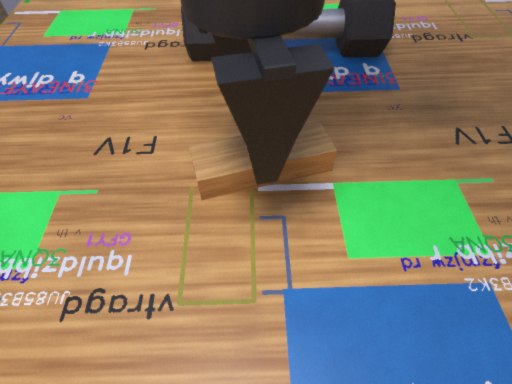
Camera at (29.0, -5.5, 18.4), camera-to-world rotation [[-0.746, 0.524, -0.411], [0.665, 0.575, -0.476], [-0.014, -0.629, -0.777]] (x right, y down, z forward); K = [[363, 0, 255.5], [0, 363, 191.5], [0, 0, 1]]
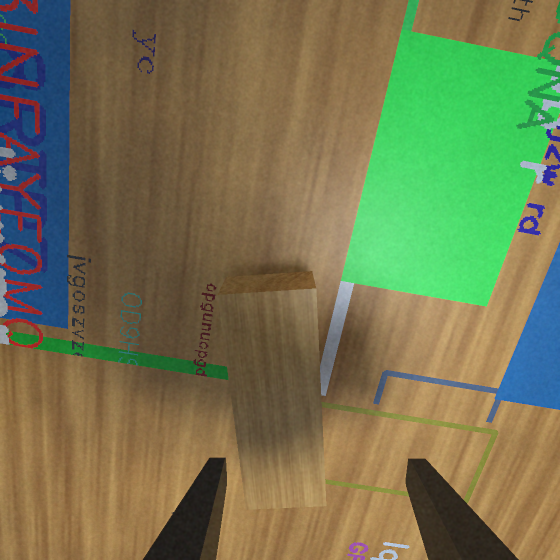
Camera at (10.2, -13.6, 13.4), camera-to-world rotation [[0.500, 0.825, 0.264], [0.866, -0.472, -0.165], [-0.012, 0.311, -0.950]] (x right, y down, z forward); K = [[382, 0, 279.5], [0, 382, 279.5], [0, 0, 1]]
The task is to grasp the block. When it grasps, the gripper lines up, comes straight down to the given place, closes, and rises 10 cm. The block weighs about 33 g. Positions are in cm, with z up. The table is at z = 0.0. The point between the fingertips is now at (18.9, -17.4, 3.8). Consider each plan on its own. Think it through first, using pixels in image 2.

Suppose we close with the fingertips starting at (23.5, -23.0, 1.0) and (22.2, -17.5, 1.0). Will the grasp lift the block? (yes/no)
Open fingertips: (248, 542) and (347, 474)
Their height above the table: 1.0 cm
Way in: clear.
The fingers overlap it by 0.9 cm from their tips.
They only catch its edge, so the first finger pushes it aside.
Answer: no

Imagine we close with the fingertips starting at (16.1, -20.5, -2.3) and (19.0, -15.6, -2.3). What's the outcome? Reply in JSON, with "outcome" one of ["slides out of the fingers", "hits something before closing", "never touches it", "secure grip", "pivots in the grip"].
Open fingertips: (218, 352) and (341, 352)
Their height above the table: -2.3 cm
Way in: a finger hits the table at (350, 370).
Answer: {"outcome": "hits something before closing"}

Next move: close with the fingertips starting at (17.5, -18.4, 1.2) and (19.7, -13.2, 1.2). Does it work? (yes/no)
Open fingertips: (268, 400) and (421, 385)
Their height above the table: 1.2 cm
Way in: a finger hits the block at (269, 421).
Answer: no

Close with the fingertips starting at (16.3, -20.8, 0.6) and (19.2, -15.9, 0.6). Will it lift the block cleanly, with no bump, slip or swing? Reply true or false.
Open fingertips: (201, 395) and (347, 396)
Their height above the table: 0.6 cm
Way in: clear.
The fingers overlap it by 1.3 cm from their tips.
Width at the pads: 3.2 cm
Once gripped, the pads press on it head-on.
Weight: about 33 g
Center of mass: (277, 394), 0.3 cm horizontally from the middle of where it's gripped
The pads can hold that.
Answer: true
